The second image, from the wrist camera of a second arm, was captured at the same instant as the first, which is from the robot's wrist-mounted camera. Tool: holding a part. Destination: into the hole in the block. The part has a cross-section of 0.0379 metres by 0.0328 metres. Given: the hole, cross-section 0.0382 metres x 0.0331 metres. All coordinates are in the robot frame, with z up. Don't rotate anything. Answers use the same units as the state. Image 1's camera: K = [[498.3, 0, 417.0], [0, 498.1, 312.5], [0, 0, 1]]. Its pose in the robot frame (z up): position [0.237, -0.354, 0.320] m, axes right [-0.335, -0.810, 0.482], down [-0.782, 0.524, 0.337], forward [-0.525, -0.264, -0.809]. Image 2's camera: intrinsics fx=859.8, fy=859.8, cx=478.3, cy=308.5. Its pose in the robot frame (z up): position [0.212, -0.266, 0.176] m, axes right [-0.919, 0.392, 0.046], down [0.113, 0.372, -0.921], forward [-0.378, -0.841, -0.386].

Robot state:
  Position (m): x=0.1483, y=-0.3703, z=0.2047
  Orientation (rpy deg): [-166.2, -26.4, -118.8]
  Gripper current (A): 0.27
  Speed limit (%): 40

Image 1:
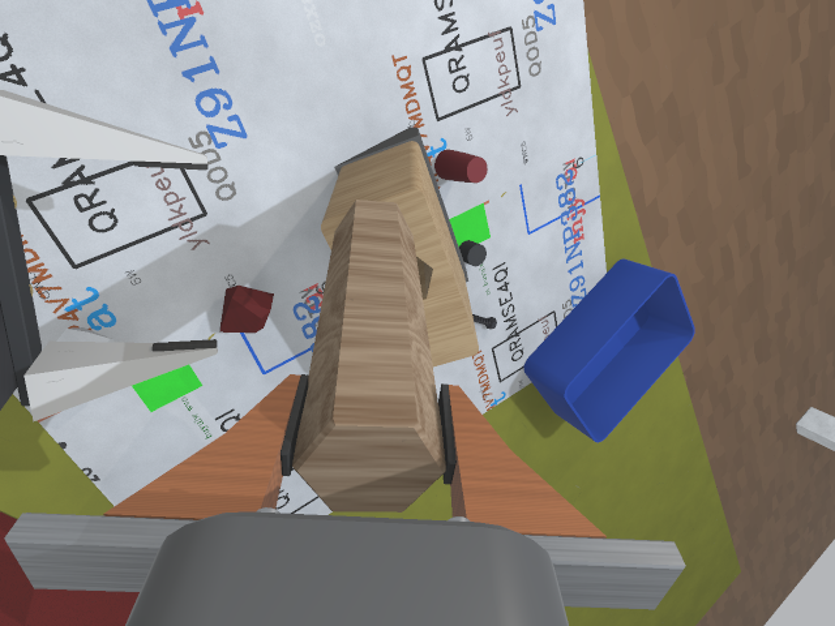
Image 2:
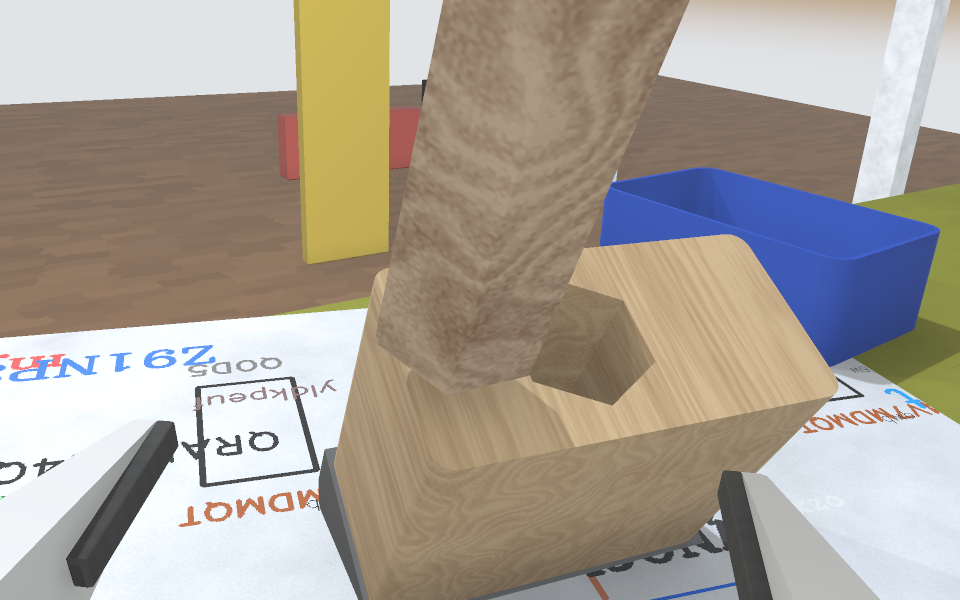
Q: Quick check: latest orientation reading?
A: [-166.2, -26.4, -118.8]
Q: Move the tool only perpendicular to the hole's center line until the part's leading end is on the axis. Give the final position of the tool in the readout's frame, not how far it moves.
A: x=0.1138, y=-0.3703, z=0.2047
